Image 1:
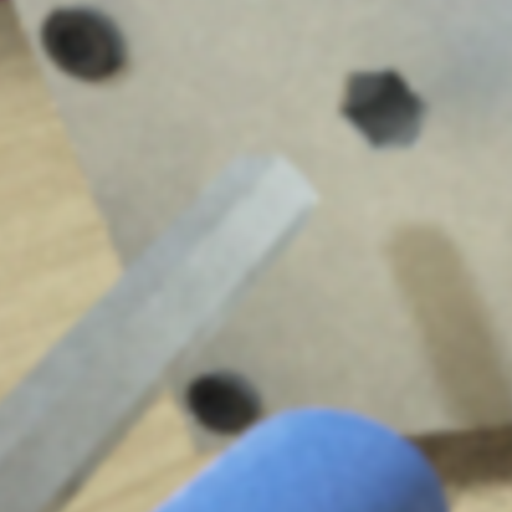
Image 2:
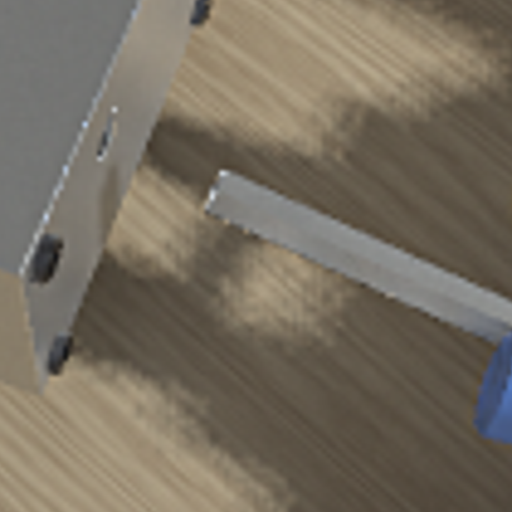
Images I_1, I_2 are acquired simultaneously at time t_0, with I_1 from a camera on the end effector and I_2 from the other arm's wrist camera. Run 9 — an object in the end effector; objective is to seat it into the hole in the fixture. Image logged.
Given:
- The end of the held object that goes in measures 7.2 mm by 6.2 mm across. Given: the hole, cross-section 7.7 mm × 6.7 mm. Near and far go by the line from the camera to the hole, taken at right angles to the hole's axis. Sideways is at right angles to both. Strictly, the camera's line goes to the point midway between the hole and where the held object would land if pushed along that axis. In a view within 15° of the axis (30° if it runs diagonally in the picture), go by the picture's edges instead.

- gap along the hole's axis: 16.1 mm
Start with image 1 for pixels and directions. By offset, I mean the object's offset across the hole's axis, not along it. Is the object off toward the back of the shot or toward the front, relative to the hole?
Toward the back
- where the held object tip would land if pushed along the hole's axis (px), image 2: (102, 154)
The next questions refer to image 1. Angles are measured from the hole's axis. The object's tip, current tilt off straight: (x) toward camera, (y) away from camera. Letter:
x
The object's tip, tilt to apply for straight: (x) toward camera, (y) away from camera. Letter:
y
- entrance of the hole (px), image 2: (107, 135)
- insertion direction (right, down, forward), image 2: [-0.93, -0.29, 0.21]
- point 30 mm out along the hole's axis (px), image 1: (196, 212)
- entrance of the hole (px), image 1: (382, 110)
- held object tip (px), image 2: (212, 190)
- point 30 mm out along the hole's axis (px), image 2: (315, 201)
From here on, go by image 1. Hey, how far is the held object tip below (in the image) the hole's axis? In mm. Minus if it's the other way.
1.2
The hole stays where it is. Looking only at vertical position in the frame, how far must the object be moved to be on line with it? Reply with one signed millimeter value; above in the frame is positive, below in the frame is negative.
+1.2 mm
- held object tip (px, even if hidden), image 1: (275, 188)
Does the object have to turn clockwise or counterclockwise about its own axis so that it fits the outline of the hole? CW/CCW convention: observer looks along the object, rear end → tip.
counterclockwise
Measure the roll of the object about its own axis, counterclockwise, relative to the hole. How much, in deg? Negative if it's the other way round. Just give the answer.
-7
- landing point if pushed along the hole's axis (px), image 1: (367, 135)
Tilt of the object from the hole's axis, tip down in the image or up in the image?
up
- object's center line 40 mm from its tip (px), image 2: (468, 307)
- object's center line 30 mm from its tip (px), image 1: (77, 405)
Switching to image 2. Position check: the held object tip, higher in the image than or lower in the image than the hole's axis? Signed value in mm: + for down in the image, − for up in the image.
2.8
